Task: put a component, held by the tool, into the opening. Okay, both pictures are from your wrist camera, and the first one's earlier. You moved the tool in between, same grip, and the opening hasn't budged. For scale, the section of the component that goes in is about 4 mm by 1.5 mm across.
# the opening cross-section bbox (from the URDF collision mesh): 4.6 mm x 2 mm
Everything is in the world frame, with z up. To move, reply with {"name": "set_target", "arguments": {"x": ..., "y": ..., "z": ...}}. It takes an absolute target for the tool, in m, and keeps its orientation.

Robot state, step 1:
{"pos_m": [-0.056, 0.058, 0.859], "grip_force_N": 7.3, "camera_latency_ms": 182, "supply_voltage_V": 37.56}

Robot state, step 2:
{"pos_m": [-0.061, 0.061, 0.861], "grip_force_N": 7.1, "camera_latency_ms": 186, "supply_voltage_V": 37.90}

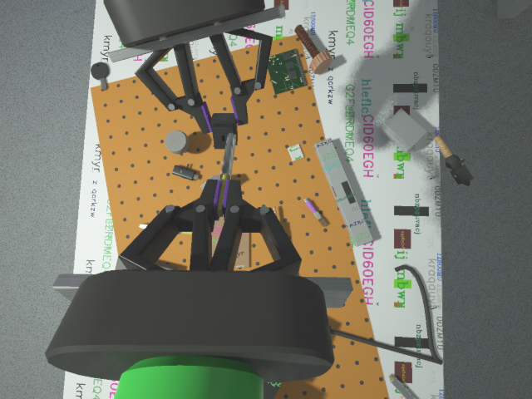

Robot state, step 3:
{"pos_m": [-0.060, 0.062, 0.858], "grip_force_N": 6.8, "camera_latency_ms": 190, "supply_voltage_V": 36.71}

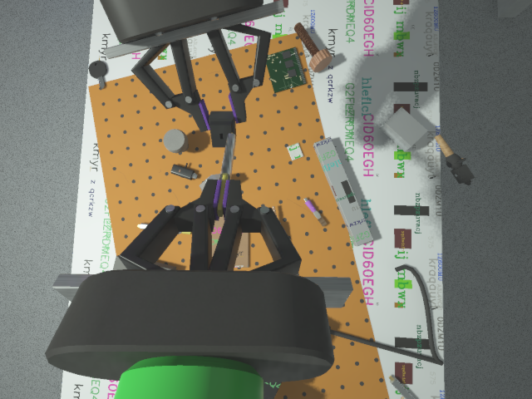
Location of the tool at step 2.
[-0.061, 0.061, 0.861]
